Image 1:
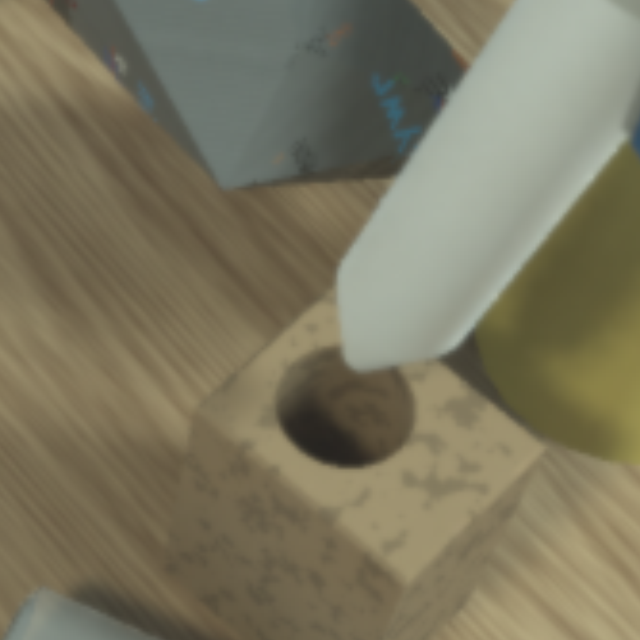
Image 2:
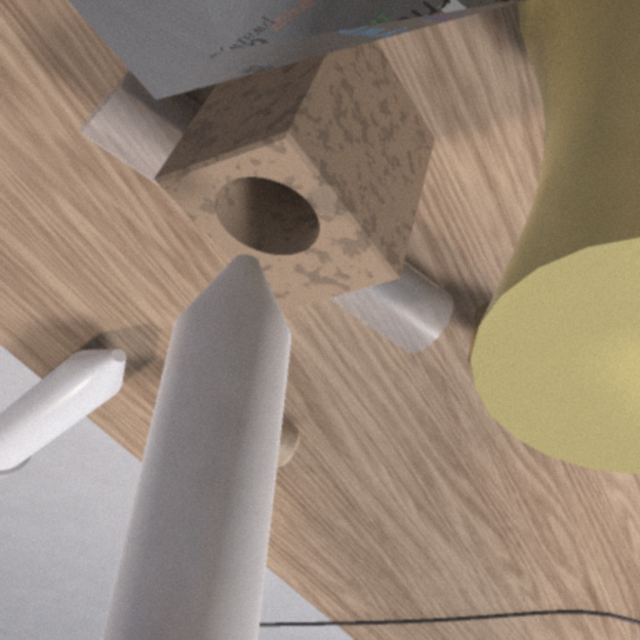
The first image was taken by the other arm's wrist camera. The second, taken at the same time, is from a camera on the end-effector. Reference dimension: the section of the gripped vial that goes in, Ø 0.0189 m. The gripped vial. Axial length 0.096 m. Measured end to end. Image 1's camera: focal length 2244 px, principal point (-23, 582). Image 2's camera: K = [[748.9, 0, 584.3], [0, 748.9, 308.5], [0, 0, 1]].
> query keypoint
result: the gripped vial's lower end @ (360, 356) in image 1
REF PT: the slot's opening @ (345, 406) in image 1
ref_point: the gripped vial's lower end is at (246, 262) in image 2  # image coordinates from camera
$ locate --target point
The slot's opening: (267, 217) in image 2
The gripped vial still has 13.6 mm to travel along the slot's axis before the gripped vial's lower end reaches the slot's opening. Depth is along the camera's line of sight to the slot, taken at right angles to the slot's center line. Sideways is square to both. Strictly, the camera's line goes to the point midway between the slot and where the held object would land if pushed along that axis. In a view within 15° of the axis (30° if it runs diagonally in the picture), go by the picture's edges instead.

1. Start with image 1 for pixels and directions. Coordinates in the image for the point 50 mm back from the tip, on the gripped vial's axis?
(505, 158)
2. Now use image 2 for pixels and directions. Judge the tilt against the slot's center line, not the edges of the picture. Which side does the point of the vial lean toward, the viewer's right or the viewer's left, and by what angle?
The viewer's left, 11°
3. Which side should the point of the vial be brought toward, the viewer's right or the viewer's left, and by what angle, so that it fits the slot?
The viewer's right, 11°
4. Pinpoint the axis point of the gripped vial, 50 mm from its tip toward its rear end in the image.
(203, 512)
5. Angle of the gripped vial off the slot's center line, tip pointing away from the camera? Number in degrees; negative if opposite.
0
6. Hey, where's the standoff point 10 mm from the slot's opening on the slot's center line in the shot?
(252, 250)
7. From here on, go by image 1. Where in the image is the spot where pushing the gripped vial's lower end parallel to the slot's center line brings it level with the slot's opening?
(344, 404)
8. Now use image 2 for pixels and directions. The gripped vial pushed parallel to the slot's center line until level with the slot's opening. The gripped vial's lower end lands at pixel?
(267, 216)
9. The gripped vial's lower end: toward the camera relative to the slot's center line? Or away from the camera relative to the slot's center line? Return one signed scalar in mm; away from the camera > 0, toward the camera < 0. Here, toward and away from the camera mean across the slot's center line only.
0
